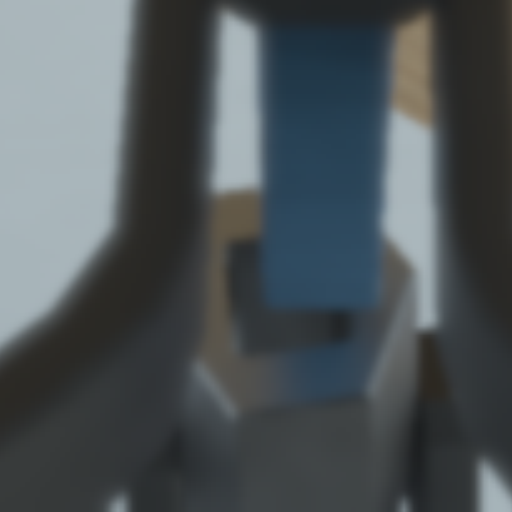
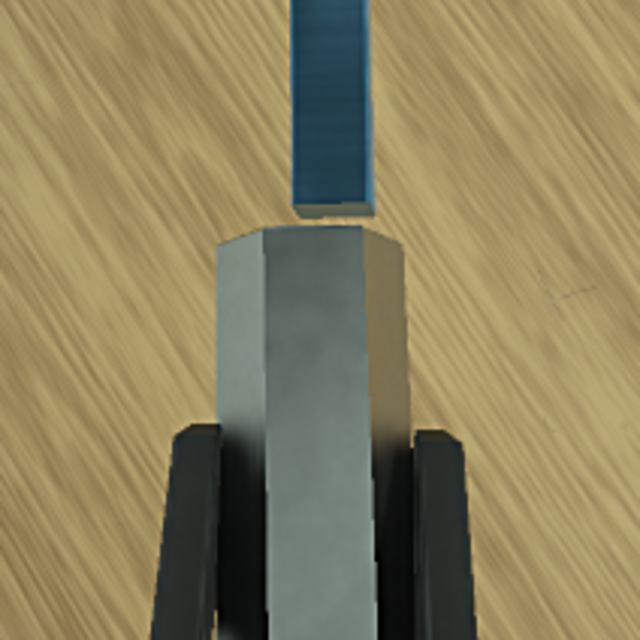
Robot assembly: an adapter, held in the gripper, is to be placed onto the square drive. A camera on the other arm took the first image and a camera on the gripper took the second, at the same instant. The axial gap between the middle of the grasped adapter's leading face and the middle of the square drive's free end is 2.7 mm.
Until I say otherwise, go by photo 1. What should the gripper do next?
Swing the adapter's tail end 2 degrees further from the camera, pivoting on its leading end. Turn it 9 degrees anticlockwise, as seen from its tail end. Move the adapter 1.9 mm to the right and 1.2 mm further from the camera. Then guide it straight on.
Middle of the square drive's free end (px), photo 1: [322, 249]
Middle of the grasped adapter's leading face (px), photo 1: [287, 290]
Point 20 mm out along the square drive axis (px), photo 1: [320, 381]
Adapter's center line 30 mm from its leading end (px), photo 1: [298, 492]
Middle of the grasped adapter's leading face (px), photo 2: [309, 242]
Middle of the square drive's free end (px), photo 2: [334, 211]
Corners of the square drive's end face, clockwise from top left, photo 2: [290, 204], [370, 202], [376, 217], [299, 219]
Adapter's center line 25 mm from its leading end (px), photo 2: [317, 576]
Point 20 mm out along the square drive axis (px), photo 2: [337, 468]
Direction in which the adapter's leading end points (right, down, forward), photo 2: [-0.02, -0.95, 0.32]
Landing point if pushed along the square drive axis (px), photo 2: [309, 209]
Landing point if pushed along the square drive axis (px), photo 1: [287, 271]
